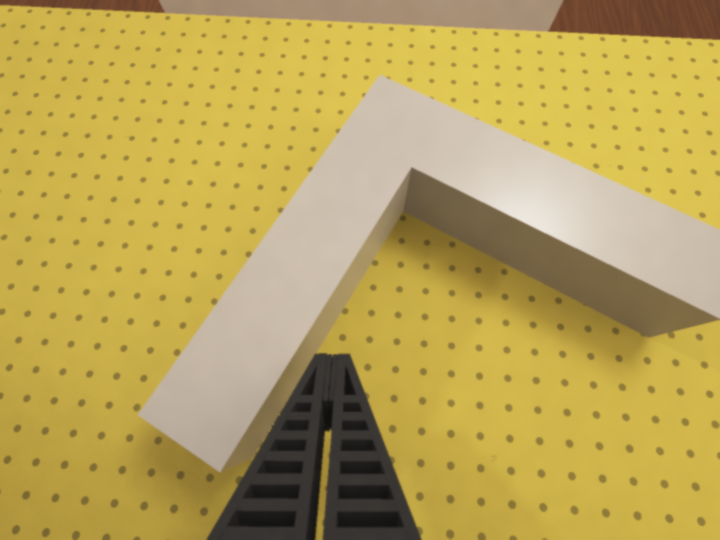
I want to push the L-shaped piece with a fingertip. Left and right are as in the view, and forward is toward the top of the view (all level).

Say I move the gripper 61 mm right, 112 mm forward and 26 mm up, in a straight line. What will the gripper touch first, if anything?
Nothing
